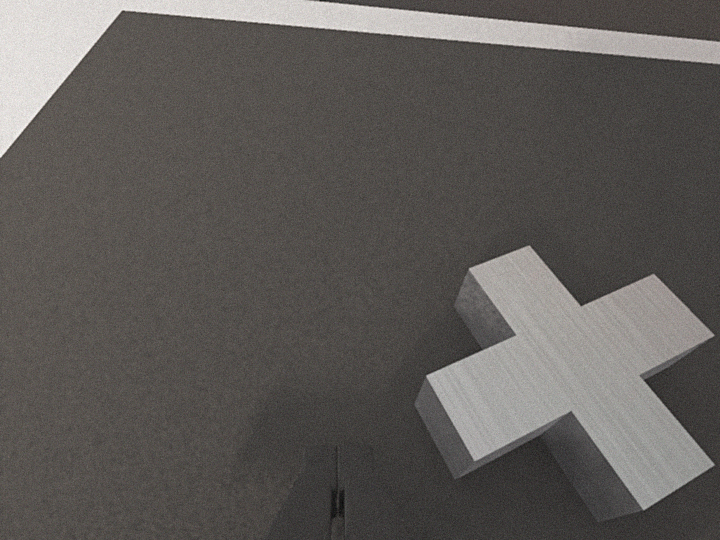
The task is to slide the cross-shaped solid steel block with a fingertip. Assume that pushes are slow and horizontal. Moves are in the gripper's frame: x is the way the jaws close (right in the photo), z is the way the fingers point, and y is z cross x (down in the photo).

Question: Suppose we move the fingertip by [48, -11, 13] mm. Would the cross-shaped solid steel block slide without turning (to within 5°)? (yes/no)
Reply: yes

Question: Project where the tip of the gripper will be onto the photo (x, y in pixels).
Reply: [486, 401]

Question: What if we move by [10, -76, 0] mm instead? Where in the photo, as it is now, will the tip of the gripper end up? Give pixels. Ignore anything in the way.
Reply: [377, 204]

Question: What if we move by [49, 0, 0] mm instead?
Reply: [500, 456]

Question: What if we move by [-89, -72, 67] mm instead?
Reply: [112, 190]

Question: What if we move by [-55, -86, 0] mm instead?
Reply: [117, 158]
